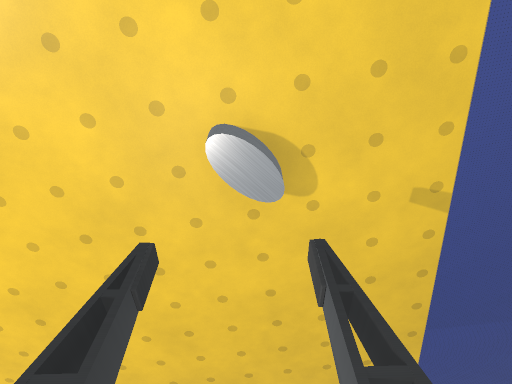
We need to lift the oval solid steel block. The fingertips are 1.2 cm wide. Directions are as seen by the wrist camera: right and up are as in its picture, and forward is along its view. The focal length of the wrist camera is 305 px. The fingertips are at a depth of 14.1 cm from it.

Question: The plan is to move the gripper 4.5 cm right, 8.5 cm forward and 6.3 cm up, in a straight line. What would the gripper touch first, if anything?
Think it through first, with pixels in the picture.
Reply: Path of the gripper's tip: [232, 250] to [302, 143]
Height above the table: 11.8 cm to 1.4 cm
After 10.8 cm, a finger hits the oval solid steel block at [250, 143].
Answer: The oval solid steel block

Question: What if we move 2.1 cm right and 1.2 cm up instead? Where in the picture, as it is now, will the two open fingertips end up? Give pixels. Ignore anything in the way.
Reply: [201, 225] and [352, 222]

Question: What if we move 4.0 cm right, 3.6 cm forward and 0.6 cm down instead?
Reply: [246, 250] and [365, 247]

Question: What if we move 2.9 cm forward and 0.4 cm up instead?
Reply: [173, 235] and [299, 233]

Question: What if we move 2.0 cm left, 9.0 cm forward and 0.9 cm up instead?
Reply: [169, 216] and [261, 214]

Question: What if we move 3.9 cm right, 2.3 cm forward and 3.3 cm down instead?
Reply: [242, 304] and [372, 301]

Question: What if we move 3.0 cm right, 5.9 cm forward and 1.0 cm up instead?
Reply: [232, 220] and [339, 217]

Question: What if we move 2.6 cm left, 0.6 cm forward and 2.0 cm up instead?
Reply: [106, 207] and [251, 204]

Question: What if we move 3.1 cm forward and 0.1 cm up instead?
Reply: [174, 240] and [298, 237]
